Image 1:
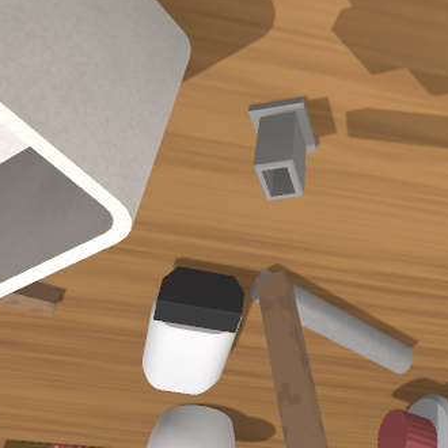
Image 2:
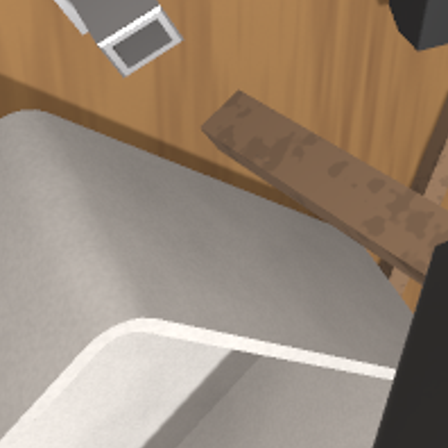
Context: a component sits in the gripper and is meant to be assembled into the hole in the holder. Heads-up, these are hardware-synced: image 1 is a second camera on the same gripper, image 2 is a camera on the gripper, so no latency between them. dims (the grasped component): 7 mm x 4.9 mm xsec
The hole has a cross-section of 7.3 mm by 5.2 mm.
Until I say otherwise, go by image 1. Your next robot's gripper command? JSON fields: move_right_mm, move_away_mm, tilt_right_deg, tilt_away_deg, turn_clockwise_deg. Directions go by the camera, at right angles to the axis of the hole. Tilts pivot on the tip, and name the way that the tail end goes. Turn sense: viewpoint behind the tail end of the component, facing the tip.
{"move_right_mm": -0.8, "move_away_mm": -3.7, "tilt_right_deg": -15, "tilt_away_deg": -10, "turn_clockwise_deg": 2}
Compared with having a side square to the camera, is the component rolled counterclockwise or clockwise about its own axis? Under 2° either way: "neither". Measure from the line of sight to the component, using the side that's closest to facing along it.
counterclockwise
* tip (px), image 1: (274, 282)
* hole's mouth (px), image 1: (278, 182)
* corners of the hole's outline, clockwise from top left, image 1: (261, 170), (287, 167), (295, 193), (271, 196)
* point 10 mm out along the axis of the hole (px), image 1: (275, 220)
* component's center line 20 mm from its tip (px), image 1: (298, 401)
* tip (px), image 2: (228, 119)
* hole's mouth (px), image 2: (142, 43)
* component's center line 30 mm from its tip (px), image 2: (370, 207)
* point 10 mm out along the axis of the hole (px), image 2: (169, 84)
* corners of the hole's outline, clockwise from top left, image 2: (111, 47), (157, 18), (173, 40), (128, 68)
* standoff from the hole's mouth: 21.1 mm
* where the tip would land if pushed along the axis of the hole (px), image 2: (167, 30)
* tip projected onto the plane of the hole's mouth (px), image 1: (281, 195)
